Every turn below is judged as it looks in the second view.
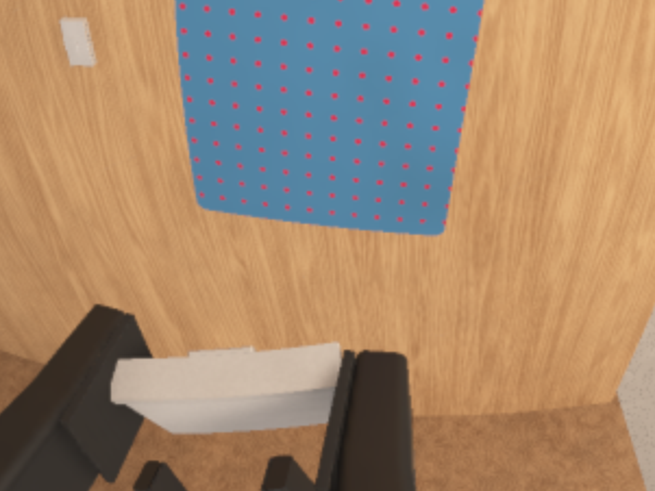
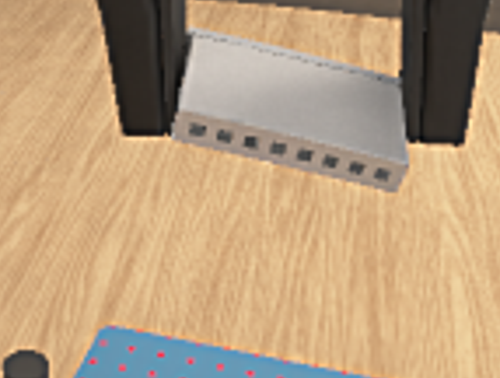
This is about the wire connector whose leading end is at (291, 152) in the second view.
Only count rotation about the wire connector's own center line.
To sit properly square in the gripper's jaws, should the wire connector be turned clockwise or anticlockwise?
Anticlockwise
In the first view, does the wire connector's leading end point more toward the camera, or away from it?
Away
